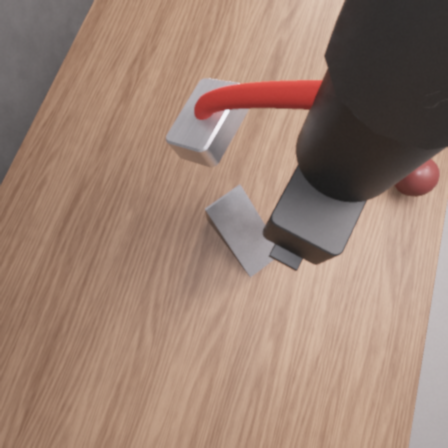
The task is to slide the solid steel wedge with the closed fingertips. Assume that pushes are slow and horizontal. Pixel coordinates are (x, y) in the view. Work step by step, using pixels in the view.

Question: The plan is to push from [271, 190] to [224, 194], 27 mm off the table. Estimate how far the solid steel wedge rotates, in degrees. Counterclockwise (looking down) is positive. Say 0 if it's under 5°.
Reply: Center of mass: [238, 224]
Looking along the push, its line passes 34 mm right of the center of mass.
Pushing on the right turns it counterclockwise.
Answer: 29
